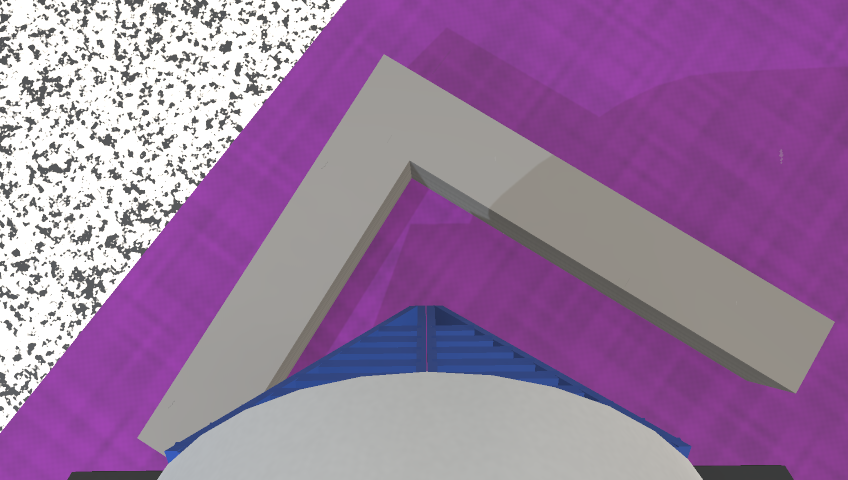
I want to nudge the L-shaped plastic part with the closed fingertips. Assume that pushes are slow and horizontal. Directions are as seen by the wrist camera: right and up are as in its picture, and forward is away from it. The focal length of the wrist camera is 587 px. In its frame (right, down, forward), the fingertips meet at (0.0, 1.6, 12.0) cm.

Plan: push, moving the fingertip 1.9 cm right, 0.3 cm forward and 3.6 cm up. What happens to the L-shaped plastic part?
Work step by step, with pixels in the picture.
The push goes from (426, 318) to (518, 142).
In the picture, it goes mostly up.
The center of mass is at (454, 254).
The push's line passes through the center of mass.
Pushing up, through the center of mass, slides it with almost no turn.
Answer: It slides along with almost no turn.

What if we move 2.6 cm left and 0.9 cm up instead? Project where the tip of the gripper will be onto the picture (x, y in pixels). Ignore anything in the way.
(301, 276)

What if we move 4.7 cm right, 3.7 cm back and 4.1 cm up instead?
(757, 60)
